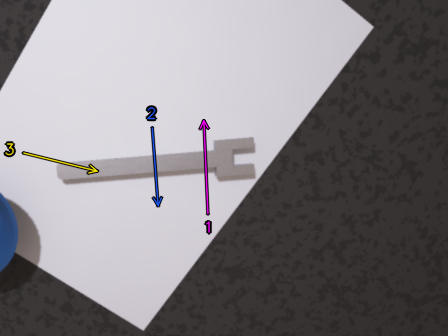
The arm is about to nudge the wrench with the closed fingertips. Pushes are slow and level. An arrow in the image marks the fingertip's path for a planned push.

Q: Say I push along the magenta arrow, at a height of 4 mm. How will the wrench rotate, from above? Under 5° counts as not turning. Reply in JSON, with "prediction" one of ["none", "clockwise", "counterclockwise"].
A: {"prediction": "counterclockwise"}

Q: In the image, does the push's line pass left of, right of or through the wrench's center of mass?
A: Right of it

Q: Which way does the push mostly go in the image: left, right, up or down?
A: up

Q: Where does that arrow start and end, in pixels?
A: From [207, 213] to [203, 120]
